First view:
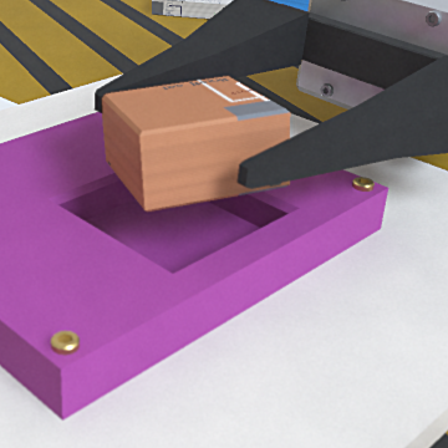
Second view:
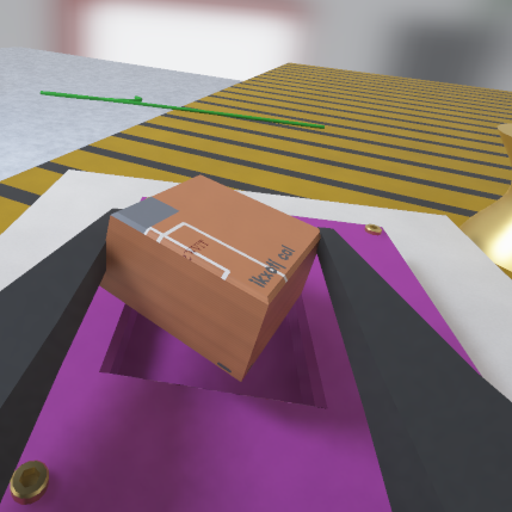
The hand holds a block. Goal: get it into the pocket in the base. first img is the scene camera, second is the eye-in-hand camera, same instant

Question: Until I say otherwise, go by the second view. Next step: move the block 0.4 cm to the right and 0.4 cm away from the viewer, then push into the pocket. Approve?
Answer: No. Tilt the block's tail end 7.7 deg to the left, pivoting on its leading end. Roll it 26.3 deg anticlockwise, as seen from its tail end. Then make that move, and guide it straight in.
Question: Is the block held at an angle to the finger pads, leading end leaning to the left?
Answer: Yes
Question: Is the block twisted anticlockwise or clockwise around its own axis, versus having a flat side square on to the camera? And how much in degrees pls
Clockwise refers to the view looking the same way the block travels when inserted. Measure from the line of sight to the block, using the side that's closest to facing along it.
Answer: Clockwise, 20.2 deg
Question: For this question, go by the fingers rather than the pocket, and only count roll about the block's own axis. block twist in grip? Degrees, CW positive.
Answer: +26.3°
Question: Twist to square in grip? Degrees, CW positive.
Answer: -26.3°
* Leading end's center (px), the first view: [192, 175]
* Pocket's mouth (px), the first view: [172, 203]
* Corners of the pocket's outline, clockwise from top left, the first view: [57, 199], [172, 153], [289, 207], [172, 267]
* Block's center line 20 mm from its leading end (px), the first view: [189, 107]
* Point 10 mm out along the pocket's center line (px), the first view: [174, 172]
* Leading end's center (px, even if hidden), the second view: [205, 292]
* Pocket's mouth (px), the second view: [216, 313]
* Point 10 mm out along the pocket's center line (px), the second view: [220, 283]
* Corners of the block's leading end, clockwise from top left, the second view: [102, 288], [185, 235], [296, 295], [238, 380]
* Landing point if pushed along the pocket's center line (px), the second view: [202, 320]
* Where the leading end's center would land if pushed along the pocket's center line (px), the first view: [190, 203]
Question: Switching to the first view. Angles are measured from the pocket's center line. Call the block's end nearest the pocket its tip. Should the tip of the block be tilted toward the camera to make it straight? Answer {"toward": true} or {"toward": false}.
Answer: {"toward": false}
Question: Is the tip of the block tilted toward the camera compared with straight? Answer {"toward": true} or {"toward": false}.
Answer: {"toward": true}
